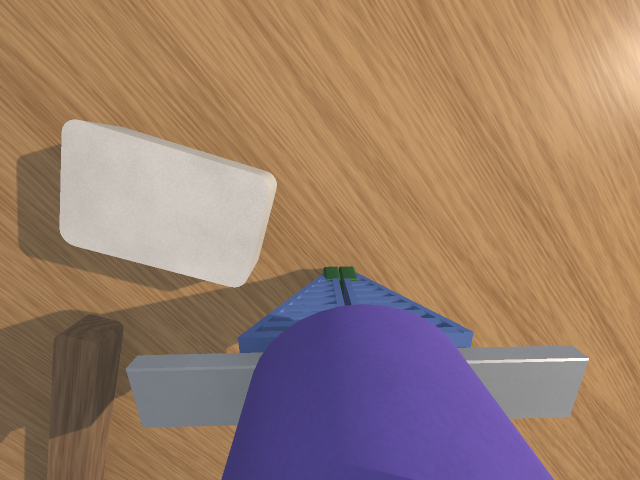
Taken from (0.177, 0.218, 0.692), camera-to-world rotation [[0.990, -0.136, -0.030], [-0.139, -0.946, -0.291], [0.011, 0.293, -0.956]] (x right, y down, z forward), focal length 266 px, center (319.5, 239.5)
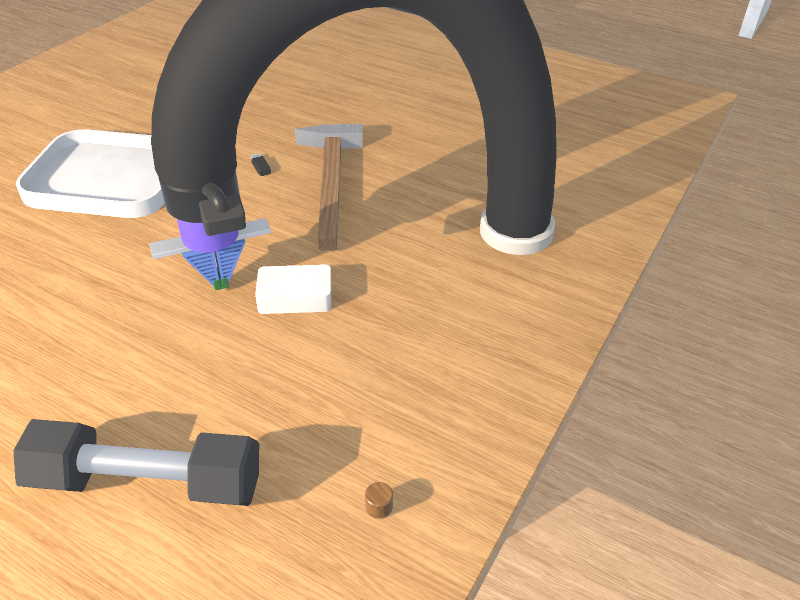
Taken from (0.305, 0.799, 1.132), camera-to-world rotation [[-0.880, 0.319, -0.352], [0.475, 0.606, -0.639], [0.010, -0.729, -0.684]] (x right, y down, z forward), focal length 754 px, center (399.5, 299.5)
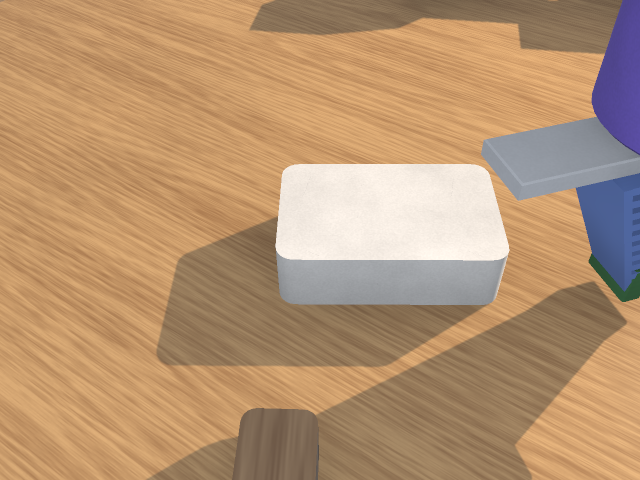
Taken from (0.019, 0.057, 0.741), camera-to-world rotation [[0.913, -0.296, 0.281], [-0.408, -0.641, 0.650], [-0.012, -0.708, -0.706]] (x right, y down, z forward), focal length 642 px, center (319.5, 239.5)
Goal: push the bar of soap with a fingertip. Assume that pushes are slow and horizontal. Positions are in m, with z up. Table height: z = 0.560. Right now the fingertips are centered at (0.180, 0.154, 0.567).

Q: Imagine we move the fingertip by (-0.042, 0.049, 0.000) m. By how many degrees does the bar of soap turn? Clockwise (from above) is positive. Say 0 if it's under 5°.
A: -19

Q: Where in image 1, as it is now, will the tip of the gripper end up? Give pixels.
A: (236, 202)
